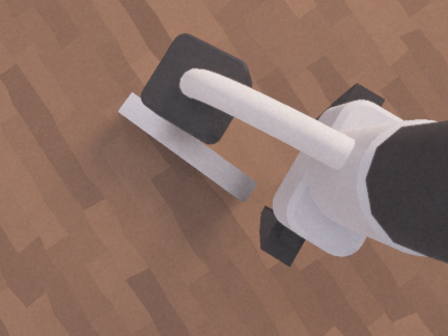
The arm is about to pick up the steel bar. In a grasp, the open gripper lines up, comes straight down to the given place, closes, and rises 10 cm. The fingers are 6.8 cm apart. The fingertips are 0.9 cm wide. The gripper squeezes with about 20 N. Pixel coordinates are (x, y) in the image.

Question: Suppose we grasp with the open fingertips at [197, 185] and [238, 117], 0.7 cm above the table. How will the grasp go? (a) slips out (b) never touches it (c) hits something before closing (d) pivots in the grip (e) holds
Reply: e
